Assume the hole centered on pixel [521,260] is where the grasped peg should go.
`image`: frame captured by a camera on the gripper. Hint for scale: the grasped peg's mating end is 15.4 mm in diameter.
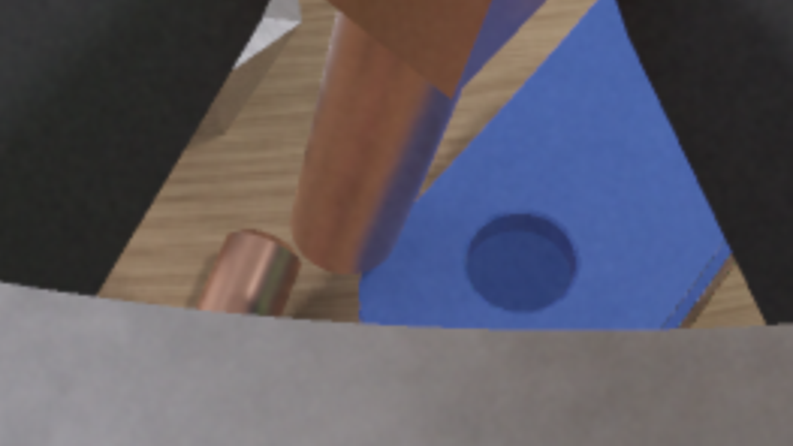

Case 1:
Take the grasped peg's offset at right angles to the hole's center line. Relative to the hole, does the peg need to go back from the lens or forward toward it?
Forward toward the lens, 2.2 mm.
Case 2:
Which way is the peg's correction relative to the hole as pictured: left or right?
Right
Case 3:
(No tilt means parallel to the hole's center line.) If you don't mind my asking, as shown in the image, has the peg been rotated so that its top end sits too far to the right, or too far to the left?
Its top end sits 10° too far to the right.
